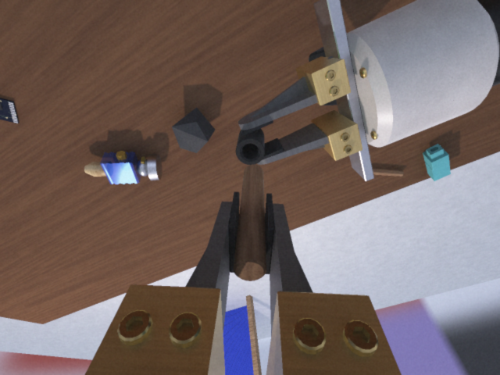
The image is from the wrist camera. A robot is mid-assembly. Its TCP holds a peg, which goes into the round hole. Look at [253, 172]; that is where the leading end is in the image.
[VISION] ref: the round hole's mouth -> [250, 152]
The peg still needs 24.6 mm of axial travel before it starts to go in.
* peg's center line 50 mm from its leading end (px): [250, 247]
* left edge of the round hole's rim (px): [241, 151]
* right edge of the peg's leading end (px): [262, 173]
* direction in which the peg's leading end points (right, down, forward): [0.03, -0.53, 0.85]
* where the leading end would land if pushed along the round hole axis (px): [254, 151]
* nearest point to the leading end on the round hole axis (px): [248, 172]
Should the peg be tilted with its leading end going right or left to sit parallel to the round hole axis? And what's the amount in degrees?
0 degrees
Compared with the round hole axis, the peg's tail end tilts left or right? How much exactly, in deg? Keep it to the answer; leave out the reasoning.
0 degrees
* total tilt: 0 degrees
